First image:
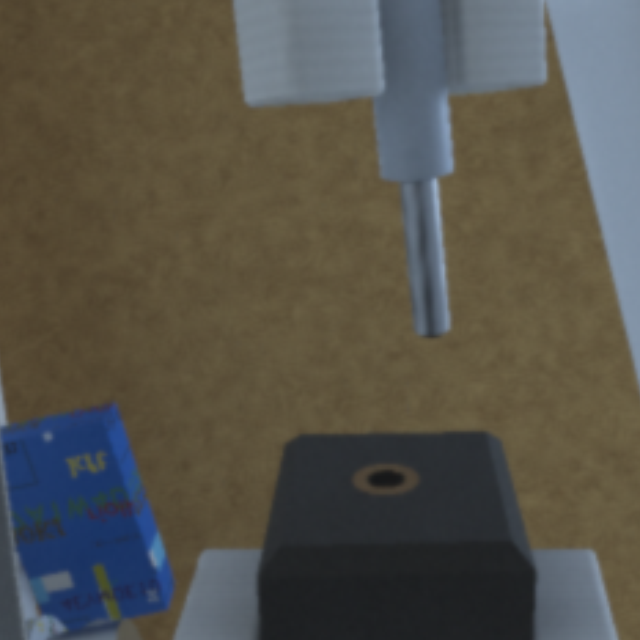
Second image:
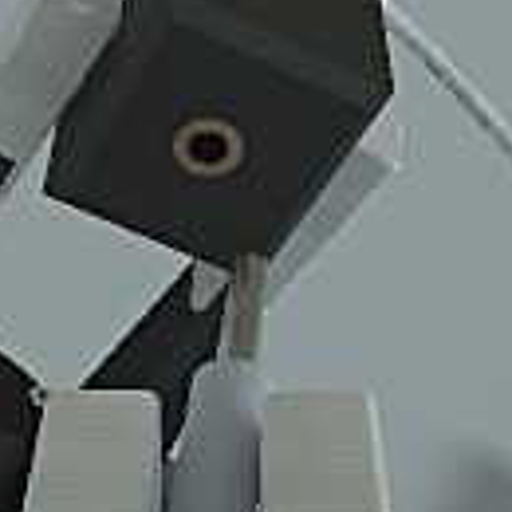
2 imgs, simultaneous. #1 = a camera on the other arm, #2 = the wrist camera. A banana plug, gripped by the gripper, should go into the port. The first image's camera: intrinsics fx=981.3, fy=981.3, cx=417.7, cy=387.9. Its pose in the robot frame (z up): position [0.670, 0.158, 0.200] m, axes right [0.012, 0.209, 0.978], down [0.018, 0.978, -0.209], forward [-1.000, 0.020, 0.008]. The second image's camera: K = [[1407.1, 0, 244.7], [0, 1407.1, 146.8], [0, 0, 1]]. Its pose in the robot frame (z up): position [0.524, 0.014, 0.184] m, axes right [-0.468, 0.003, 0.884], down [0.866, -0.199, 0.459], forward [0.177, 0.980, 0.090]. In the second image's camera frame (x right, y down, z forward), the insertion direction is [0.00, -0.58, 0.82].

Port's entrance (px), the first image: [385, 479]
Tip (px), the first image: [432, 333]
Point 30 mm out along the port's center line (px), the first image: [381, 227]
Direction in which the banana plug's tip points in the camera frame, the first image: [0.09, 0.91, 0.41]
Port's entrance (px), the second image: [208, 148]
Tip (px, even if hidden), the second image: [251, 265]
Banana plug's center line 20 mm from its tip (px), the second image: [230, 402]
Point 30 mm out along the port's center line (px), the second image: [200, 328]
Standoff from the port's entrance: 17.9 mm
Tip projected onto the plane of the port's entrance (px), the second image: [251, 164]
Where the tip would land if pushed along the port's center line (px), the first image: [432, 477]

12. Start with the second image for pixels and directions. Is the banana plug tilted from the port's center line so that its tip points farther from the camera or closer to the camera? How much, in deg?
0 deg

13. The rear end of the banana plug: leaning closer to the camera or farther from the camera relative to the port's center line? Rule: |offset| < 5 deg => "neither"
neither

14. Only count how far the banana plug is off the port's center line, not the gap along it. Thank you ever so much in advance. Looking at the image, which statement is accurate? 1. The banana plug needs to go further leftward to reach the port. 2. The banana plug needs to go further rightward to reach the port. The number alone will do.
1

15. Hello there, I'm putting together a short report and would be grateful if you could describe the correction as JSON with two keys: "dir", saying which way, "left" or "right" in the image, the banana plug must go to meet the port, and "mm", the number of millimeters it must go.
{"dir": "left", "mm": 5.0}

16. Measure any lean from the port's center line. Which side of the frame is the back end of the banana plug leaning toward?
Left

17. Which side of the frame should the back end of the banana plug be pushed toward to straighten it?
Right

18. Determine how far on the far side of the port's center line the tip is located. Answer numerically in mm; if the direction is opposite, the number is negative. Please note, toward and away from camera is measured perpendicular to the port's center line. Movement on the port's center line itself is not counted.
2.2

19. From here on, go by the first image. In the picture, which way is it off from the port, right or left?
right

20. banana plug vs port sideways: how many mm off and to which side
5.5 mm, right

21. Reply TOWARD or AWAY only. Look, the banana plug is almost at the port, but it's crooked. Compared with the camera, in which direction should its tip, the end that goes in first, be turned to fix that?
TOWARD

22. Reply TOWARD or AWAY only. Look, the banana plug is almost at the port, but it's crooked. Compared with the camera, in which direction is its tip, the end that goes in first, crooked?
AWAY
